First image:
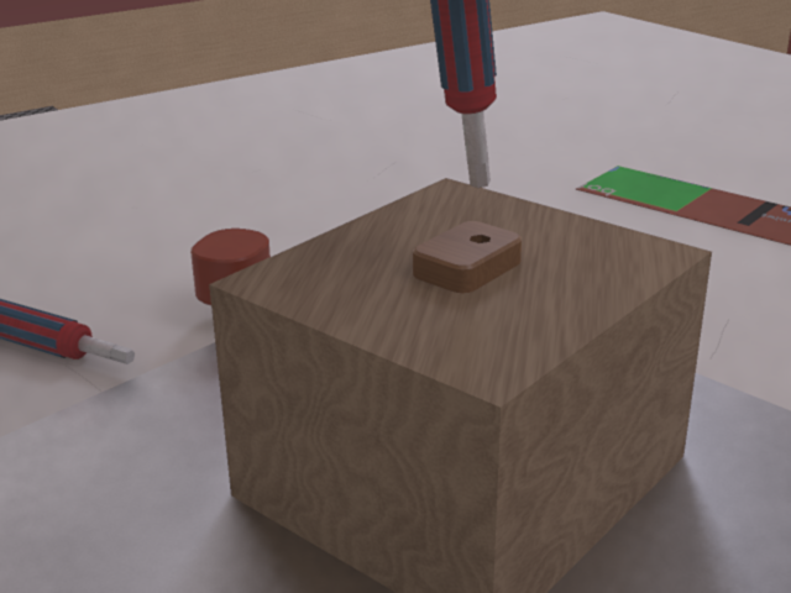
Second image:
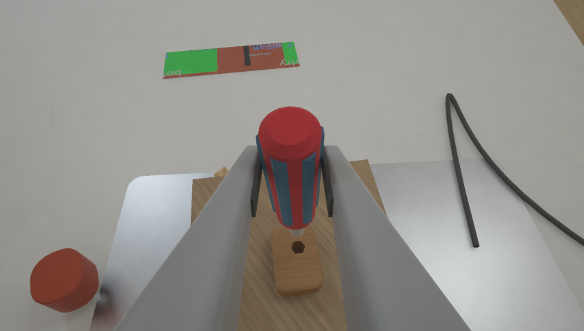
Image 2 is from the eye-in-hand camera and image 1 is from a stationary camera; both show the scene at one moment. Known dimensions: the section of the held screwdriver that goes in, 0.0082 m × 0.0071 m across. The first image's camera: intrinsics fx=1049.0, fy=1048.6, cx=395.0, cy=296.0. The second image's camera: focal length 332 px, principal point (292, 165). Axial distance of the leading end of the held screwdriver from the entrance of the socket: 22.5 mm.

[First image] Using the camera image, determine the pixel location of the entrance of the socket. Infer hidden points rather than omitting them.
(480, 239)
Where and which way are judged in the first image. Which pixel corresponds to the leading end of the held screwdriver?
(480, 184)
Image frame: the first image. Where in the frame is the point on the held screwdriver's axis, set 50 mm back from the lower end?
(466, 58)
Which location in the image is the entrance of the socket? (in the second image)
(298, 247)
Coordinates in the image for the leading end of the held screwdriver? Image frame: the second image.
(297, 231)
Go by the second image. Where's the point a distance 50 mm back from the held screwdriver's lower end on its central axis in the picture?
(294, 197)
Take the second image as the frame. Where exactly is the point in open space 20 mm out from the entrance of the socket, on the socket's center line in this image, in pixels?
(298, 233)
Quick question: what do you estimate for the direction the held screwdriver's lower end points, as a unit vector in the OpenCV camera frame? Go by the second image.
[0.04, 0.47, 0.88]
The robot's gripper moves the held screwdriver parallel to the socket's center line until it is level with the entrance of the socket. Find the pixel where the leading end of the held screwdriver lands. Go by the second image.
(296, 246)
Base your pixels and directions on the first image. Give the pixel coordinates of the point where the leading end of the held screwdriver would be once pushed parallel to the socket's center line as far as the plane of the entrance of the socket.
(478, 238)
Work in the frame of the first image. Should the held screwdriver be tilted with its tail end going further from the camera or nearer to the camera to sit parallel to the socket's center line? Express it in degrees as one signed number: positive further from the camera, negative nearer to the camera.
5
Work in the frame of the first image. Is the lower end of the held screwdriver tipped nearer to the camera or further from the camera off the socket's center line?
further
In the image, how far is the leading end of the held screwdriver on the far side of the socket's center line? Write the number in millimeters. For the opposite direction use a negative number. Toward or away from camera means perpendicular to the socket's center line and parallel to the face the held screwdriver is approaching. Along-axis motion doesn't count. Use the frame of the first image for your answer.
1
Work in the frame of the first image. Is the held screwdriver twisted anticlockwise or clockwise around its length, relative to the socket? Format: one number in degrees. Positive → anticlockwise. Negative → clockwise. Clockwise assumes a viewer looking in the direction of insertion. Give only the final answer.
-8
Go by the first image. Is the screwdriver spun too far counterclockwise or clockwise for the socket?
Clockwise
